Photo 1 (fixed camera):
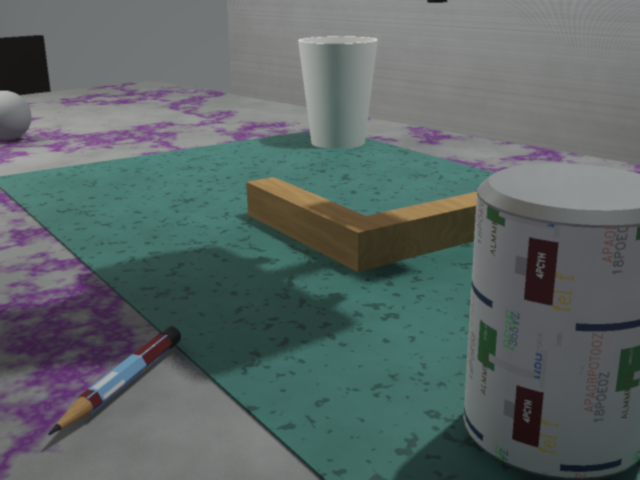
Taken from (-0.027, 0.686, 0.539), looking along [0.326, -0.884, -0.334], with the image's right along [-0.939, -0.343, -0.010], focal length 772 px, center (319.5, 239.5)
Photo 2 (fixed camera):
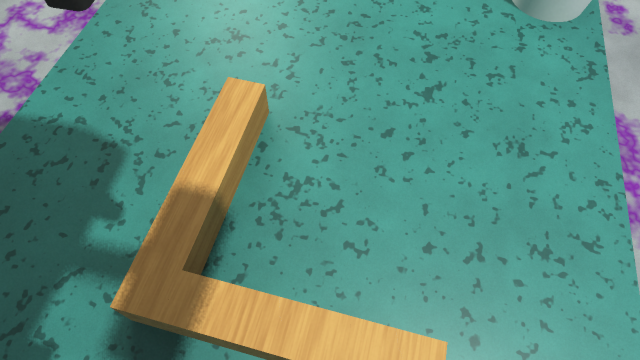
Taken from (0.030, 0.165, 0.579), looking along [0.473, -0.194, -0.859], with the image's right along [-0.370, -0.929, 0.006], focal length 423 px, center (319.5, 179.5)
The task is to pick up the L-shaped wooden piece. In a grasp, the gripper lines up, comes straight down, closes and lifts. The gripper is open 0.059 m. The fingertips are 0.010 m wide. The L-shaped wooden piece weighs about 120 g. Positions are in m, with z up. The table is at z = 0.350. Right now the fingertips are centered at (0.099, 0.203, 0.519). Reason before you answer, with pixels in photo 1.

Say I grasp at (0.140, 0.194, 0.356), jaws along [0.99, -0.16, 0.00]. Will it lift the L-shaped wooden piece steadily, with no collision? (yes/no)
Open fingertips: (304, 232) and (377, 244)
Their height above the table: 0.006 m
Way in: a finger hits the L-shaped wooden piece at (305, 203).
Answer: no
